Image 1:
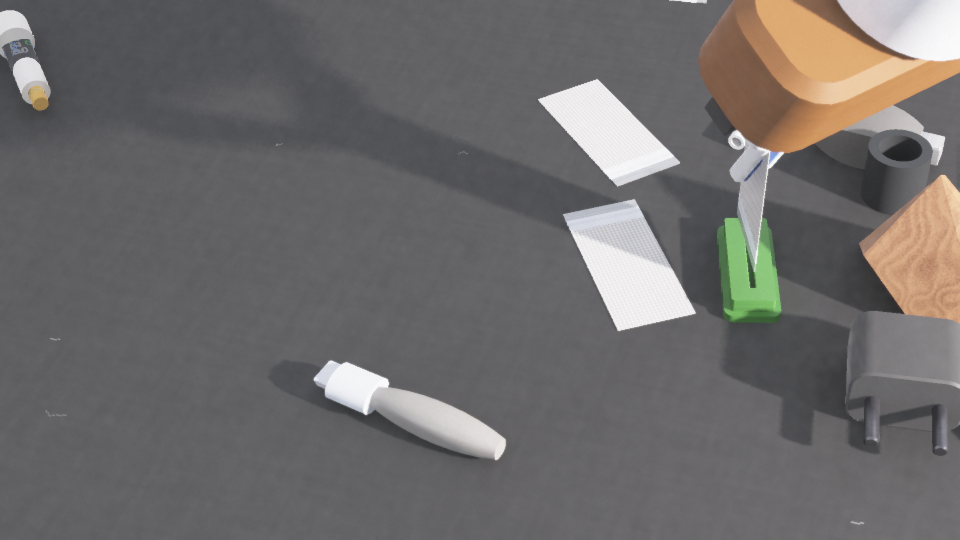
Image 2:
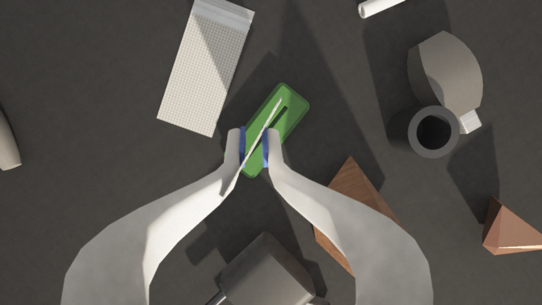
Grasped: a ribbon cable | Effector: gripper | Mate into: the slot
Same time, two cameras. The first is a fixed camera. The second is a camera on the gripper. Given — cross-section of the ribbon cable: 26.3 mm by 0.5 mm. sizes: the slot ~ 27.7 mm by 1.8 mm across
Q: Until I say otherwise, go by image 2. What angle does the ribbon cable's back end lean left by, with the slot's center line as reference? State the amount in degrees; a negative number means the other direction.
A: 3
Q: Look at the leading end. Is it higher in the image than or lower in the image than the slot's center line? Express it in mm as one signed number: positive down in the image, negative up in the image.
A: -1.6
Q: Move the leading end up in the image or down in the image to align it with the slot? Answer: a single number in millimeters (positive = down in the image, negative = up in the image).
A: 1.6
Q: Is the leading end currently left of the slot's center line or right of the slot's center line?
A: Left
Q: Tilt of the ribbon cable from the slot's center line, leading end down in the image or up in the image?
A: Up
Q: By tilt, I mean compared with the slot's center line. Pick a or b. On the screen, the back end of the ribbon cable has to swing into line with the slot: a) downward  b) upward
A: b
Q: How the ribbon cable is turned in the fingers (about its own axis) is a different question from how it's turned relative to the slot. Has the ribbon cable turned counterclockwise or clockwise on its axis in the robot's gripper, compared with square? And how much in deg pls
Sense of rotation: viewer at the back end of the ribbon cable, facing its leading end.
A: 30° clockwise
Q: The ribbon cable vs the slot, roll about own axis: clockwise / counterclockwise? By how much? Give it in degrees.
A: 8° counterclockwise
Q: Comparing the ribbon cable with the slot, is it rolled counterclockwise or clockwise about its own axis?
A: Counterclockwise
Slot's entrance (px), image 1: (749, 258)
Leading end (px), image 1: (745, 242)
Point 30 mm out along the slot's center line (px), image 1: (757, 187)
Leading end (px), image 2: (264, 127)
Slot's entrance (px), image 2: (266, 131)
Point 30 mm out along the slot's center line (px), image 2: (267, 133)
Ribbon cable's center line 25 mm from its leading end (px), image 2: (260, 134)
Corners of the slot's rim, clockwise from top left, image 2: (284, 105), (288, 107), (248, 157), (245, 154)
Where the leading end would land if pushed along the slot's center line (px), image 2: (264, 127)
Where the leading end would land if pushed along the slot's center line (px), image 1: (744, 256)
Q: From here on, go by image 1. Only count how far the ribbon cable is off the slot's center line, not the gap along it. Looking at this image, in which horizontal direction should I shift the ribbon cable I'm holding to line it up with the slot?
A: To the right.
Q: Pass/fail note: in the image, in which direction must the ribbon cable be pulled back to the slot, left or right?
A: Right
